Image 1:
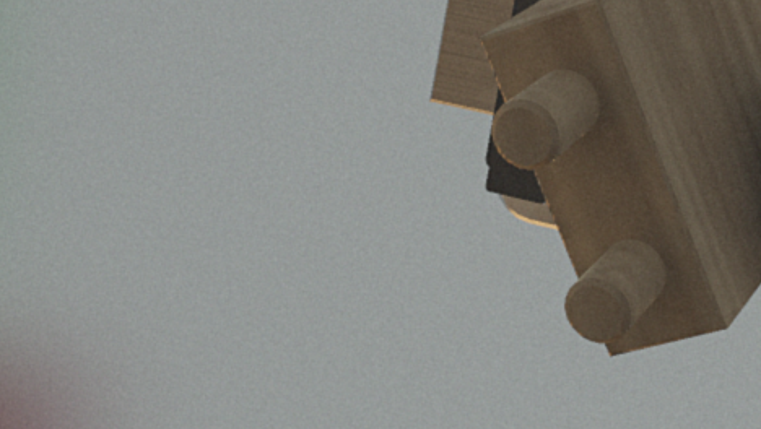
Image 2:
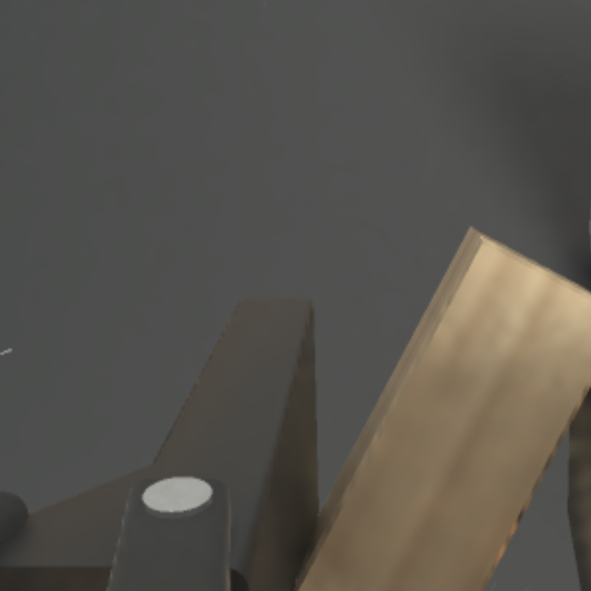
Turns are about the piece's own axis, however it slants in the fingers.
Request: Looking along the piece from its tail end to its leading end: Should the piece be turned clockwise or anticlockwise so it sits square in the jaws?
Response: anticlockwise

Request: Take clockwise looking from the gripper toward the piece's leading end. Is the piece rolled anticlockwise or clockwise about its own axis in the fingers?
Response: clockwise

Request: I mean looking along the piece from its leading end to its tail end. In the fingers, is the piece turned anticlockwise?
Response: yes

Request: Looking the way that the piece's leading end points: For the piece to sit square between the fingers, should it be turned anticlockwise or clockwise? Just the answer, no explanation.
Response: anticlockwise
